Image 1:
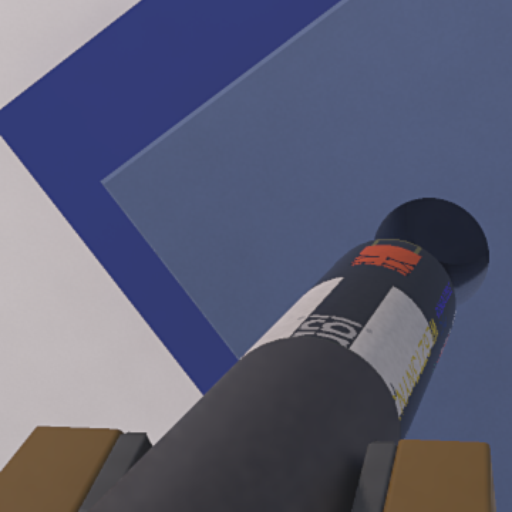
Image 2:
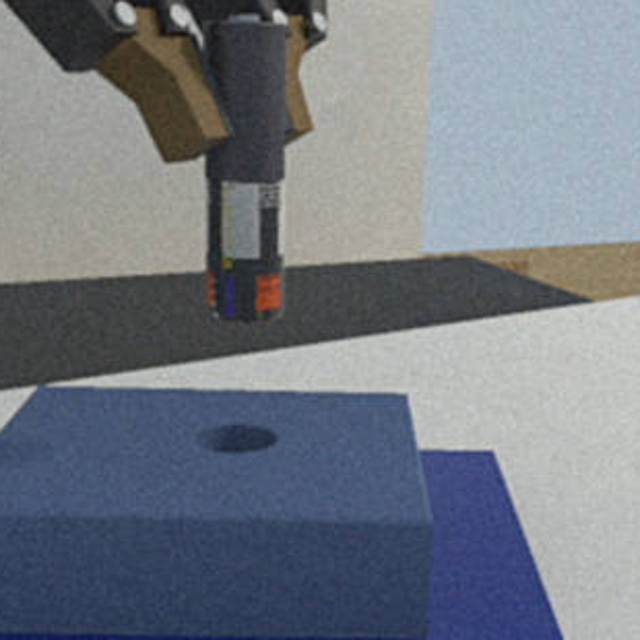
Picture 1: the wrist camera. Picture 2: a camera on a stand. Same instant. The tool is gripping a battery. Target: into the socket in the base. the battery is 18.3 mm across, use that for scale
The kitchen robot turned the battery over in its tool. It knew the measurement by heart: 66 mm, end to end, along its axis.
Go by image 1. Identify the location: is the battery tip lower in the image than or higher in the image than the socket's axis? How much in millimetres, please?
4.3 mm higher
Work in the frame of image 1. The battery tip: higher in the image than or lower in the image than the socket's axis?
higher
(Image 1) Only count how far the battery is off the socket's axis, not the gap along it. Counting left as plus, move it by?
1.2 mm
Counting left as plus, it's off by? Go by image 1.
-1.2 mm
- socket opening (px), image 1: [430, 255]
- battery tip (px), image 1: [390, 303]
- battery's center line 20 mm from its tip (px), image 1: [344, 371]
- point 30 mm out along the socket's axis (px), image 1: [387, 324]
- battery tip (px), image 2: [245, 314]
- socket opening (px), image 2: [236, 438]
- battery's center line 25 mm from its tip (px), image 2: [244, 208]
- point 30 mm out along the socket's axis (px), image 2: [234, 322]
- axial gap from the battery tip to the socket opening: 32.9 mm
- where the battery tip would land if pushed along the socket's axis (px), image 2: [246, 443]
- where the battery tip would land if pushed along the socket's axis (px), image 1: [436, 231]
